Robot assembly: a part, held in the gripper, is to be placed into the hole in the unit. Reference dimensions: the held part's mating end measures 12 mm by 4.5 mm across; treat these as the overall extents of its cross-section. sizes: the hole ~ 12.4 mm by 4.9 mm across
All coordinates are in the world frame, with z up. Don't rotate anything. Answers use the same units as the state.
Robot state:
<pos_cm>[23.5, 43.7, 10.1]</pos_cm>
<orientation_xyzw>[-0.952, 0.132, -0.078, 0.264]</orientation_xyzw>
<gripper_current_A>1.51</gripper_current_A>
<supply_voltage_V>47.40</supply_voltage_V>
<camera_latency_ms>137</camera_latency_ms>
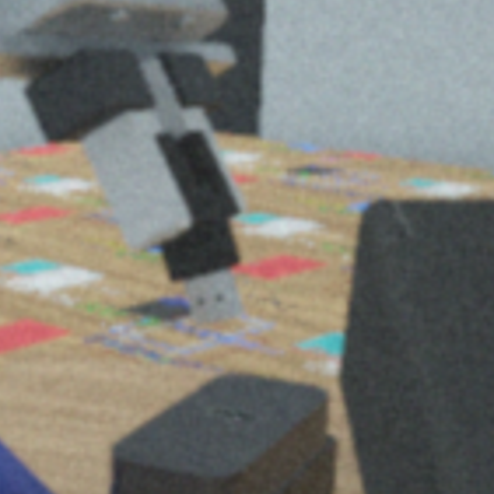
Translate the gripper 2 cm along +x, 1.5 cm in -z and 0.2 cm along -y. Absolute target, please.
[25.5, 43.5, 8.6]
